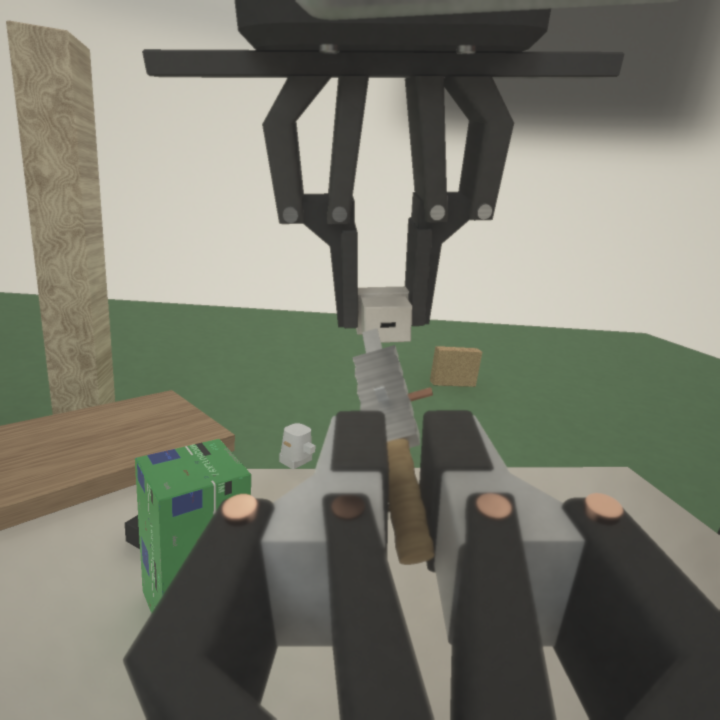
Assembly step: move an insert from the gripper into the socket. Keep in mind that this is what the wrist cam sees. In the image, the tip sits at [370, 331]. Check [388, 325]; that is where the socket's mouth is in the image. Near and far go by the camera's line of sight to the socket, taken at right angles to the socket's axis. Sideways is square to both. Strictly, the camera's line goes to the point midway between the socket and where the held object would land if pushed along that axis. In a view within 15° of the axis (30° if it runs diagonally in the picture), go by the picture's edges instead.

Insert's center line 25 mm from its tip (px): [381, 386]
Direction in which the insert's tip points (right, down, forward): [-0.10, -0.61, 0.79]
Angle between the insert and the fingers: 13°
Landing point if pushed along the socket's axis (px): [365, 316]
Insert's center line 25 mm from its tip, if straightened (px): [379, 363]
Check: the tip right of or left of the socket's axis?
Left
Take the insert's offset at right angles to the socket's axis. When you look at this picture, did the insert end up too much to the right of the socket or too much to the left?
left
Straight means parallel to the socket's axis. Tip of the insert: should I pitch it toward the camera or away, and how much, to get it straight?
Away, 16°
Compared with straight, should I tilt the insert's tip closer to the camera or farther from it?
Farther from the camera.
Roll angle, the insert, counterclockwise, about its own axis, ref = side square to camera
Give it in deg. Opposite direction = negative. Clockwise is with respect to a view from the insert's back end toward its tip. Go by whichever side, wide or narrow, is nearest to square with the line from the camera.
6
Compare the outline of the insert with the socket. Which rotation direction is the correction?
Clockwise
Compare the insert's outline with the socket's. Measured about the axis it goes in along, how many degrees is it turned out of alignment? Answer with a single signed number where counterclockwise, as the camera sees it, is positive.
+17 degrees
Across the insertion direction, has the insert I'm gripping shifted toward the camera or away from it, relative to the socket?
It has shifted toward the camera.
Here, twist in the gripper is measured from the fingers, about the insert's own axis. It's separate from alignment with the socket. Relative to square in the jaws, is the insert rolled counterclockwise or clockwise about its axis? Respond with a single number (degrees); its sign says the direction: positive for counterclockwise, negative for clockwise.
16
